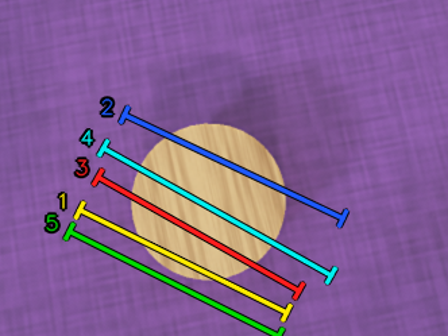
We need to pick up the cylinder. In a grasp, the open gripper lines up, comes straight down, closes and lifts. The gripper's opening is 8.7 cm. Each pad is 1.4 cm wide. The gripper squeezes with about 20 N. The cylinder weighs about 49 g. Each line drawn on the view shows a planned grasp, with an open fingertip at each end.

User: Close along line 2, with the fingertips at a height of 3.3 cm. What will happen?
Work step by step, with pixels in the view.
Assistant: Open fingertips: (124, 114) and (342, 218)
Way in: clear.
The fingers overlap it by 0.2 cm from their tips.
Width at the pads: 5.1 cm
Once gripped, the pads press on it about 15° from head-on.
Weight: about 49 g
Center of mass: (213, 200), 1.4 cm horizontally from the middle of where it's gripped
The pads can hold that.
Answer: It's held firmly, and lifts cleanly.
